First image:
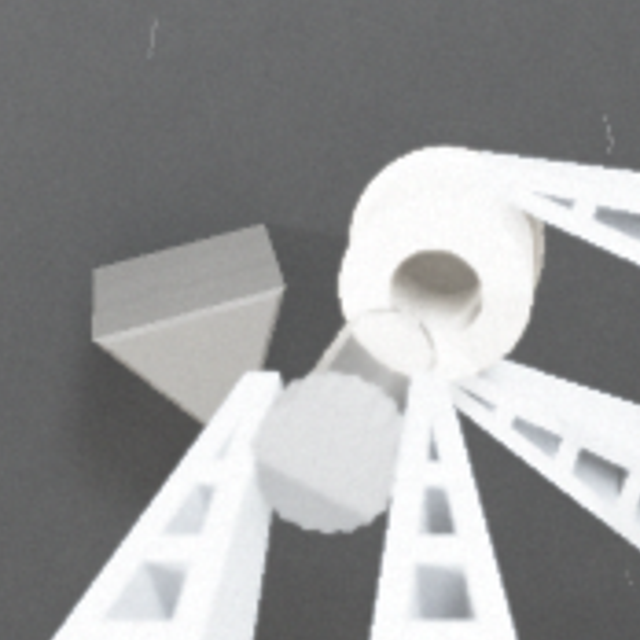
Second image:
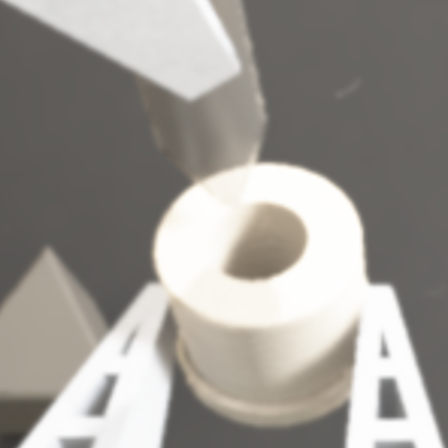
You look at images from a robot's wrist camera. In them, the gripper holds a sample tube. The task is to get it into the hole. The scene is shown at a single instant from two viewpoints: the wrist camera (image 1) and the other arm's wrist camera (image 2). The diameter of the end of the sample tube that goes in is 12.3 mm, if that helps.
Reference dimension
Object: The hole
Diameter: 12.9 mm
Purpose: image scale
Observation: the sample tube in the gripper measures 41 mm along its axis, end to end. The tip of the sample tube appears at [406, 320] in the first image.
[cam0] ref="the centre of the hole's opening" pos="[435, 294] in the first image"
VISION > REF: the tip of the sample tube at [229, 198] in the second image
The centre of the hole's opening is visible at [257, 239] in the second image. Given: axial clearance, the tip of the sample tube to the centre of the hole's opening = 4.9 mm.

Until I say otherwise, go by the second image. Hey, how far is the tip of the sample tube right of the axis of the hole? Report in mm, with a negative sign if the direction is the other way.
-2.1

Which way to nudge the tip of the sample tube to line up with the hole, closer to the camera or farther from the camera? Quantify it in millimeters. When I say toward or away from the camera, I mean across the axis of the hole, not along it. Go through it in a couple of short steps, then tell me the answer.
The second image: tip at [229, 198], hole at [257, 239]
The first image: tip at [406, 320], hole at [435, 294]
Let g be the gap along the axis, d the offset away from the second image's camera, and s the offset to the right in the second image
s ≈ -2.1 mm
In the second image it looks 5.6 mm out along the axis: 0.62 g + 0.78 d + 0.01 s = 5.6
In the first image it looks -2.8 mm across the axis (right is positive): -0.98 d - 0.21 s = -2.8
Solving: g = 4.9 mm, d = 3.3 mm
=> Closer, 3.3 mm

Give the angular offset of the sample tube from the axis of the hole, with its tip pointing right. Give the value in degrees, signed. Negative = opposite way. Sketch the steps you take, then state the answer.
Tip at [229, 198]
10 mm back along its center line: [213, 135]
If it were straight, that would be at [215, 141]
The difference has a component of 1.0 px left
At about 8.94 px/mm, that's 1.0 / 8.94 = 0.1 mm
Its rear end leans asin(0.1 / 10) = 1° that way, so its tip points right
=> 1
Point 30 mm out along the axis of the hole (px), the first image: [412, 386]
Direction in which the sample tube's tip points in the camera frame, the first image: [0.08, -0.42, 0.90]
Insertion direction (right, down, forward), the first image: [-0.02, -0.42, 0.91]
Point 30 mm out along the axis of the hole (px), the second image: [215, 56]
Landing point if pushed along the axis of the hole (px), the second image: [236, 223]
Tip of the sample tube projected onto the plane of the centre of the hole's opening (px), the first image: [410, 307]

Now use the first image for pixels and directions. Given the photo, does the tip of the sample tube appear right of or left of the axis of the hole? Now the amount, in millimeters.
Left, 2.7 mm
